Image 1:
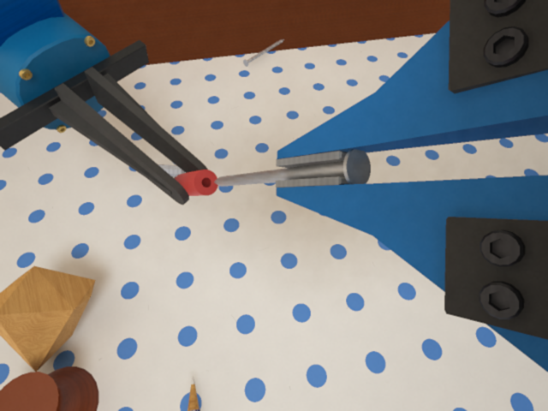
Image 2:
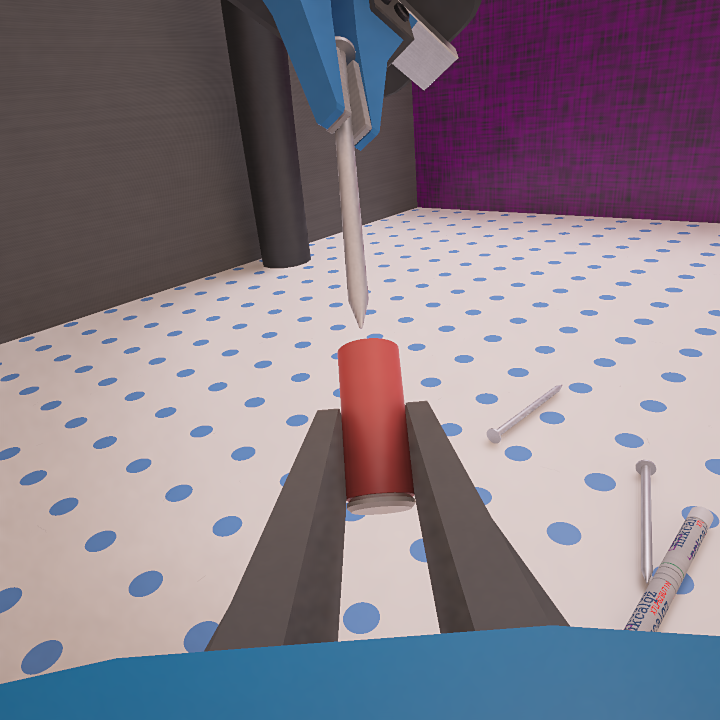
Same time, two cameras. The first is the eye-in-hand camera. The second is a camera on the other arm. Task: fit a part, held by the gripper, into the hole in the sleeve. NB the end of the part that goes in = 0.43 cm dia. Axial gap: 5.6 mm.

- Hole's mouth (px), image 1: (206, 182)
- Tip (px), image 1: (214, 182)
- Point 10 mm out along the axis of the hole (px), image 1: (216, 181)
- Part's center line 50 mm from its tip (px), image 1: (284, 175)
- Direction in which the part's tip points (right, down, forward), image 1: [-0.60, -0.01, 0.80]
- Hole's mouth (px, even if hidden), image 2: (368, 351)
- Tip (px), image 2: (361, 328)
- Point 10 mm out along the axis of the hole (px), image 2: (364, 306)
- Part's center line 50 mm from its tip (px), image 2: (344, 139)
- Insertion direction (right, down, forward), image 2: [0.07, 0.92, -0.38]
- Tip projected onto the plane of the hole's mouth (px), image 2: (363, 353)
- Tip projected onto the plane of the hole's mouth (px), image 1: (209, 182)
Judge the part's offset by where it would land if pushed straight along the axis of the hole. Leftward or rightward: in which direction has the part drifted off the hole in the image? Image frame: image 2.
Leftward
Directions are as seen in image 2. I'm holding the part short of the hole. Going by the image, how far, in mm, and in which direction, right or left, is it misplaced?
1.0 mm, left
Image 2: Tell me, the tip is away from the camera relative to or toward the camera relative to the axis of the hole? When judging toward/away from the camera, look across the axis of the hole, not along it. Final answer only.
Away
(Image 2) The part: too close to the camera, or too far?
Too far
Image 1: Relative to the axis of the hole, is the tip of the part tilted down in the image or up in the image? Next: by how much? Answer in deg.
0°
